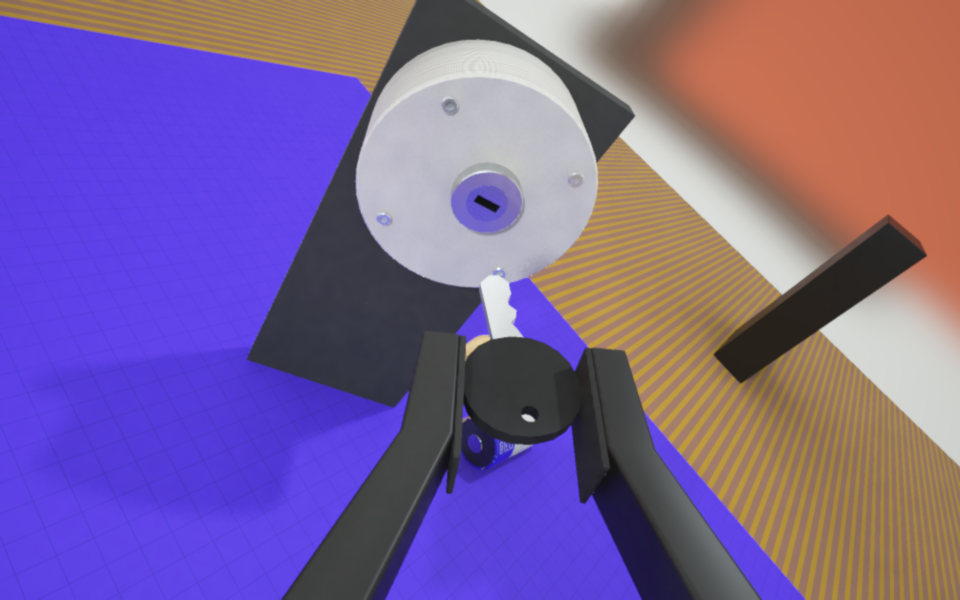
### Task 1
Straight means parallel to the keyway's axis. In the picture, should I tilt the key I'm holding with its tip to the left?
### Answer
No
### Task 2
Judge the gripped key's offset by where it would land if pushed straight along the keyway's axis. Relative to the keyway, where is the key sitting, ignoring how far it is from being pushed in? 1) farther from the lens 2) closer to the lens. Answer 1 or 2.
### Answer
2
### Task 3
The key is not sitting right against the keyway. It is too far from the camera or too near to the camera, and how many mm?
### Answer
Too near to the camera, by 3.1 mm.
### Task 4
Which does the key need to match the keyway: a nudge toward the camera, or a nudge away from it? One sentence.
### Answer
It needs a nudge away from the camera.
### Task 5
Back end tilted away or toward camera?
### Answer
away
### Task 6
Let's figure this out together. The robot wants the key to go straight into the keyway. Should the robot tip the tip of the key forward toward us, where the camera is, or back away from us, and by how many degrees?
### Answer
Back away from us, 4.9 degrees.
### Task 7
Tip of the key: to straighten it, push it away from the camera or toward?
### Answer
Away
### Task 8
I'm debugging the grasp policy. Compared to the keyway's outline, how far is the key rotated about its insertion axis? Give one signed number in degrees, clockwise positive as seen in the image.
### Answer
-24.0°
